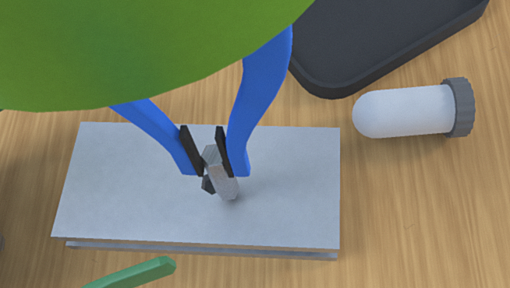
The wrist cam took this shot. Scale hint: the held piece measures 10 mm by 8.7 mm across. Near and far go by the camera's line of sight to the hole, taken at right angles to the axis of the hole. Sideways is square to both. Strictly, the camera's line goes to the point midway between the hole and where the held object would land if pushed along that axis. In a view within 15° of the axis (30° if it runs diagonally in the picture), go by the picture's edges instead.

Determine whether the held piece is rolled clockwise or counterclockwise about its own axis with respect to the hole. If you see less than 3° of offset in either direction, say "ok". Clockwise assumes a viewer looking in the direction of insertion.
Clockwise
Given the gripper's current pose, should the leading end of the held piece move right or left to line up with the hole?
Left
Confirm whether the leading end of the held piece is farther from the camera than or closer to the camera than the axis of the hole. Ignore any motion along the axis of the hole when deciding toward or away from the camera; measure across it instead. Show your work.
Tip at (228, 190), hole at (213, 182)
Gap along the axis ≈ 4.1 mm
Pushed straight in, it lands at (229, 194)
Its miss has a component of 17.0 px closer to the camera
Scale that way ≈ 2.13 px/mm
Offset = 17.0 / 2.13 = 8.0 mm
Answer: Closer
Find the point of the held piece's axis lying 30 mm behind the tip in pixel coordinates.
(215, 158)
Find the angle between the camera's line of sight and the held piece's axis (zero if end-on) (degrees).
24°
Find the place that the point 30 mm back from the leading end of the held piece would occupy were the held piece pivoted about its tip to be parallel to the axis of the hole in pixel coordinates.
(215, 158)
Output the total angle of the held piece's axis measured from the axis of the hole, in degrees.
0°
